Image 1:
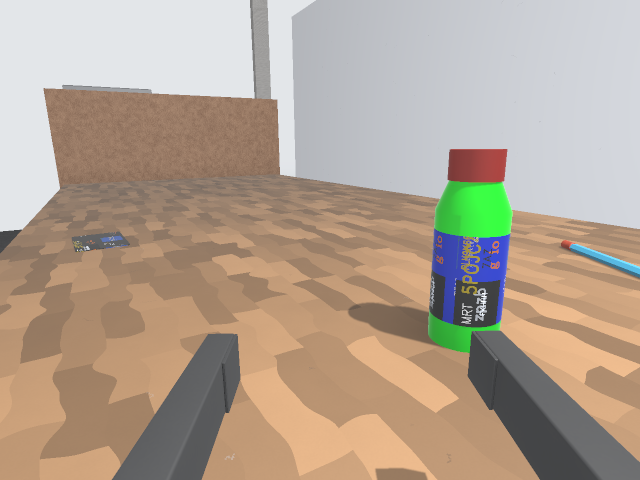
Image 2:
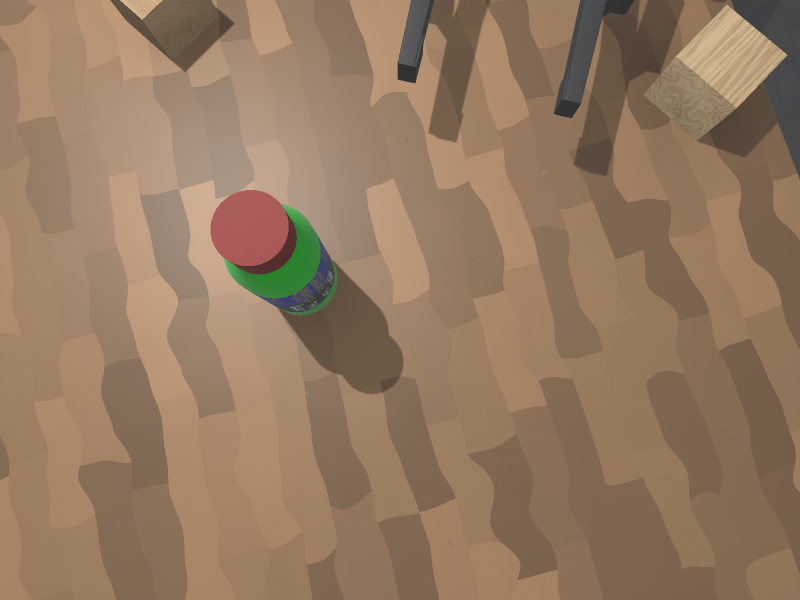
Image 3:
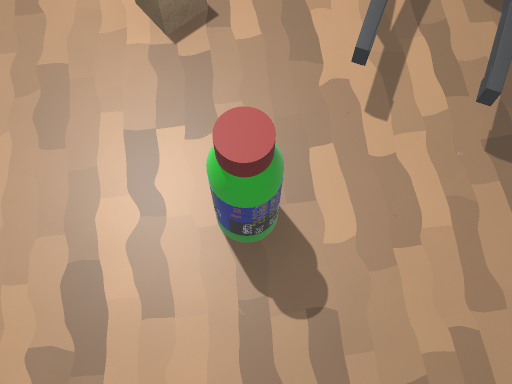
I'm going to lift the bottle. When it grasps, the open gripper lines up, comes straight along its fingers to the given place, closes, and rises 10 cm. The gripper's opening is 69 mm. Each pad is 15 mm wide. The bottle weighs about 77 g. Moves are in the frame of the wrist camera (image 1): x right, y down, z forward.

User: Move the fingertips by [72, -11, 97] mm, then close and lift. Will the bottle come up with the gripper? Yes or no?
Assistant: Yes

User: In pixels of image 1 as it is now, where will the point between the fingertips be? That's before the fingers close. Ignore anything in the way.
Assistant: [469, 282]

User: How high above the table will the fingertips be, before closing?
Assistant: 35 mm

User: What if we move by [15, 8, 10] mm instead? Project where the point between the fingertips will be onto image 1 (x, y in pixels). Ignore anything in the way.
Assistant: [396, 370]

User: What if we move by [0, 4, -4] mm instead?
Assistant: [355, 374]
